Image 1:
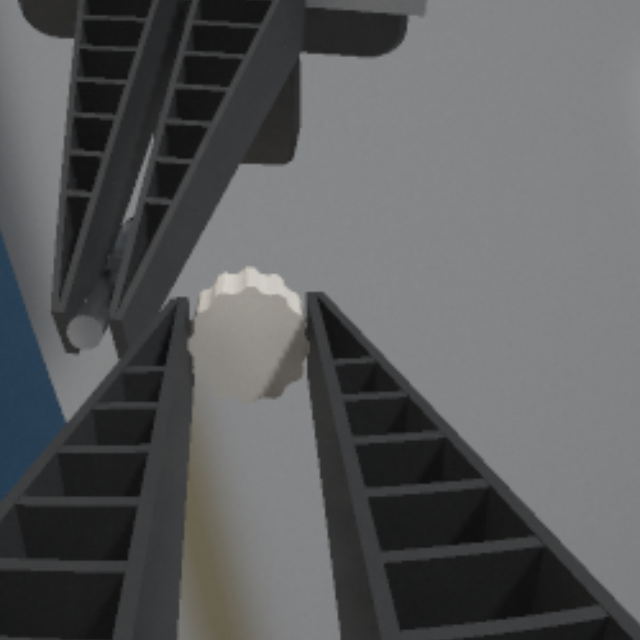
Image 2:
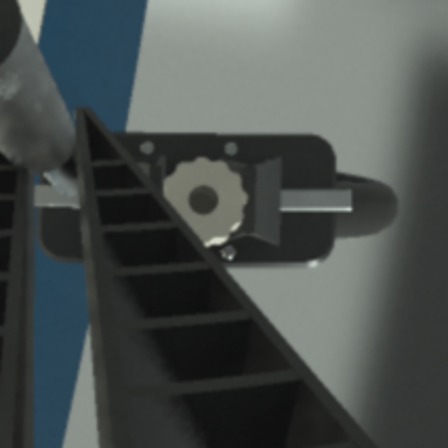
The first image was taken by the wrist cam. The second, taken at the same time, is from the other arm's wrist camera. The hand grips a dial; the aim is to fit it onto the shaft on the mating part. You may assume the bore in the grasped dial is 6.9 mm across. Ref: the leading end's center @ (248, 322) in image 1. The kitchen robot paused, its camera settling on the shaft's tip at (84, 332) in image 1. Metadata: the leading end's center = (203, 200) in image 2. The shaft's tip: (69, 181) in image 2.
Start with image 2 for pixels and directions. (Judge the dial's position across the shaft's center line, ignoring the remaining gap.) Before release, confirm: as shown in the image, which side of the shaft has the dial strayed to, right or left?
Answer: Right
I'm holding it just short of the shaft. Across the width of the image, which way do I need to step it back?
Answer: To the left.
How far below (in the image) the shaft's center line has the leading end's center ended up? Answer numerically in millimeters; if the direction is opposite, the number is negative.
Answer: 4.7
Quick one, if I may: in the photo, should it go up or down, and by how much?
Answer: Up, 4.7 mm
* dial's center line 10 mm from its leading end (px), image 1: (249, 339)
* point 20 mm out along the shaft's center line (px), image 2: (79, 196)
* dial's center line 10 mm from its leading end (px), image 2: (201, 206)
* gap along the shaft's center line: 5.0 mm
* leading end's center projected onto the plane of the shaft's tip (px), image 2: (204, 196)
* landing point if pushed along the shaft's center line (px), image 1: (248, 315)
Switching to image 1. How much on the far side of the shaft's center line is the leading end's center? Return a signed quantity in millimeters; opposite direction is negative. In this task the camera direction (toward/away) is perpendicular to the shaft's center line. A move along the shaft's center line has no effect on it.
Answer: -12.2
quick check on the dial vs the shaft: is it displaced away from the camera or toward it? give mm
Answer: toward the camera, 12.2 mm
